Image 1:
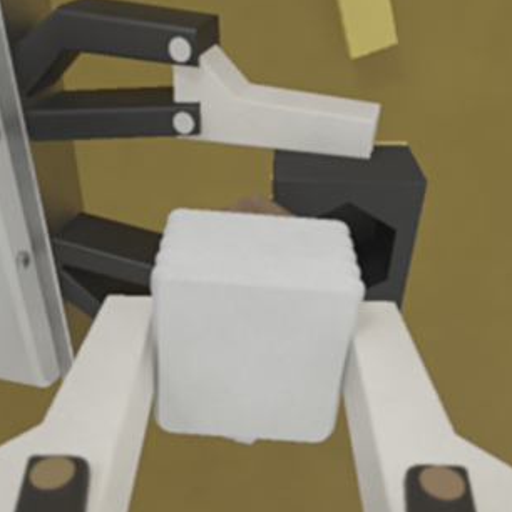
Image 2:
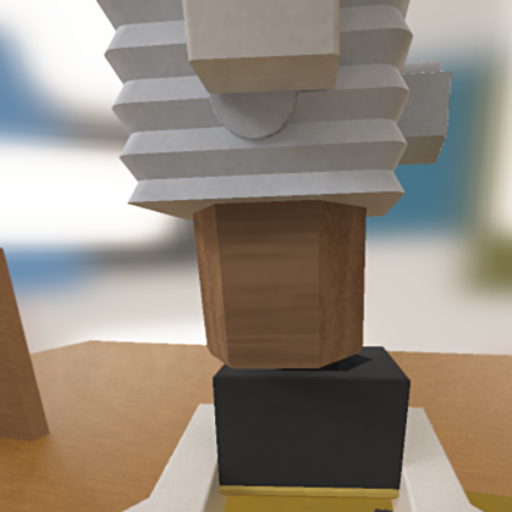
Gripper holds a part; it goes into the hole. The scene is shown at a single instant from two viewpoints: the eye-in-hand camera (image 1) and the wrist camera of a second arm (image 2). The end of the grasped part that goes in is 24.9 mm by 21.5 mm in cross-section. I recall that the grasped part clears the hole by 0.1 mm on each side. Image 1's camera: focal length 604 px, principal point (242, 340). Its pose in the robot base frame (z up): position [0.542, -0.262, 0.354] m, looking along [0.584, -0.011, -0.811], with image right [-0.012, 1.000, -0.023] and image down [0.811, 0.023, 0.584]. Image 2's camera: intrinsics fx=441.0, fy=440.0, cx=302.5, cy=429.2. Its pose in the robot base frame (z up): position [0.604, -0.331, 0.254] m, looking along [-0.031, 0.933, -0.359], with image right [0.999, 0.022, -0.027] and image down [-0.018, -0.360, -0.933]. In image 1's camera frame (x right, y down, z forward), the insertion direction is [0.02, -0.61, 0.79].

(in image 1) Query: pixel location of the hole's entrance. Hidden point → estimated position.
(342, 254)
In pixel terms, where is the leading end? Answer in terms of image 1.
(252, 246)
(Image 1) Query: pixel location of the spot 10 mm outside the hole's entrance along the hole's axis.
(347, 279)
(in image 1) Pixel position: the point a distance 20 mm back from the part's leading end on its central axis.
(251, 296)
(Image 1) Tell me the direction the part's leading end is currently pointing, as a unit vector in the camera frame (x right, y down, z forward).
[0.02, -0.58, 0.81]
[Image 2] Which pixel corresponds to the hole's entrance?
(311, 358)
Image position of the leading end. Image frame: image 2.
(283, 353)
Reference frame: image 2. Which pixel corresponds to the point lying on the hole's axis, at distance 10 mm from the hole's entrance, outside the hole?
(312, 307)
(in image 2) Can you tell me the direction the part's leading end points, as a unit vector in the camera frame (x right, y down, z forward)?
[0.03, 0.93, 0.36]
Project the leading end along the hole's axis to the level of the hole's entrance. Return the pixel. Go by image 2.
(284, 383)
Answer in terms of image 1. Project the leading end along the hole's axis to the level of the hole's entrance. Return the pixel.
(253, 235)
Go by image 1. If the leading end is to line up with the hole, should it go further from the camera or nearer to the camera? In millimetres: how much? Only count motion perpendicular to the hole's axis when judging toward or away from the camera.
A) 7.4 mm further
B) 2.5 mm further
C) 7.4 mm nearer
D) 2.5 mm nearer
A
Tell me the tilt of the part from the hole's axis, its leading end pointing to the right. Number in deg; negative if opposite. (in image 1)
-0.3
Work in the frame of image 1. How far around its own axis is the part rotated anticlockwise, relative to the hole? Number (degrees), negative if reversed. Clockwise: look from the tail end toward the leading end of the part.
-3.5
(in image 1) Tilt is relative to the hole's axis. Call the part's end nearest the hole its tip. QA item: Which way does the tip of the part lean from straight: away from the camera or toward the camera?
The tip leans 2.1° away from the camera.
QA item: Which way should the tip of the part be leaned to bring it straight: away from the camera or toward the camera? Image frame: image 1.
The tip should be leaned 2.1° toward the camera.
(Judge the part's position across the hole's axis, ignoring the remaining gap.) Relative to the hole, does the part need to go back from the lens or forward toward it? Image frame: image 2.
Back from the lens, 19.6 mm.
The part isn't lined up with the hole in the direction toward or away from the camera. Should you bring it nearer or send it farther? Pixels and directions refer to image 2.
Farther
